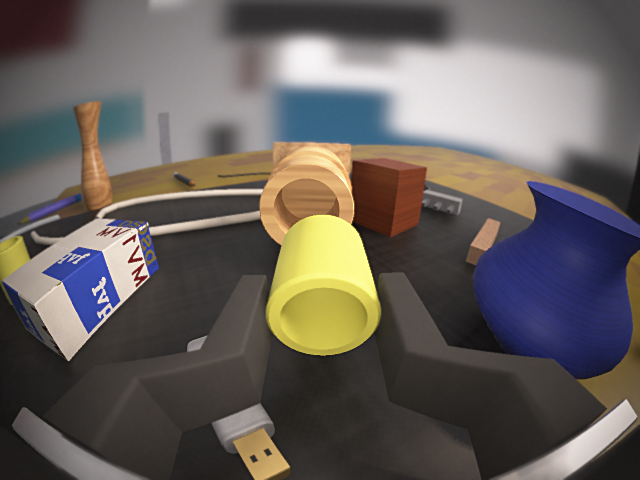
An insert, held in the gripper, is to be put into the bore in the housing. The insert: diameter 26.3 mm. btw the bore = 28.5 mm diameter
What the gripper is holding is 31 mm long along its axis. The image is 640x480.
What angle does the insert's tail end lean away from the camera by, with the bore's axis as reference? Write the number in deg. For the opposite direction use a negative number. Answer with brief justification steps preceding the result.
If it were straight, the insert would be seen about 28° from end-on
It's seen about 30° from end-on
Its tail end leans 30 - 28 = 2° away from the camera, so its leading end points toward the camera
Final answer: +2
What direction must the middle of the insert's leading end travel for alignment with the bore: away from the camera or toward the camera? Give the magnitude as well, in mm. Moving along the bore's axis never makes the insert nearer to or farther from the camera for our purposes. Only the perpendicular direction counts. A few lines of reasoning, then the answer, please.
Leading end at (322, 252), bore at (306, 210)
Gap along the axis ≈ 31.8 mm
Pushed straight in, it lands at (321, 217)
Its miss has a component of 5.7 px away from the camera
Scale that way ≈ 2.19 px/mm
Offset = 5.7 / 2.19 = 2.6 mm
Final answer: toward, 2.6 mm
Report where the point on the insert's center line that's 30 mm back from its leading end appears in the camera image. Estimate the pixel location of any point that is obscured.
(323, 318)
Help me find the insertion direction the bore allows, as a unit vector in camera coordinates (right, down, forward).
[0.00, -0.43, 0.90]
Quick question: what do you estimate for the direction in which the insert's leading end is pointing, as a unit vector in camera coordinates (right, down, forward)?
[0.00, -0.46, 0.89]
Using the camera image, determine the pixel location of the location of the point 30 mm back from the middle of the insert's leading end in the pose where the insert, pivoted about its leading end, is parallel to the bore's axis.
(322, 315)
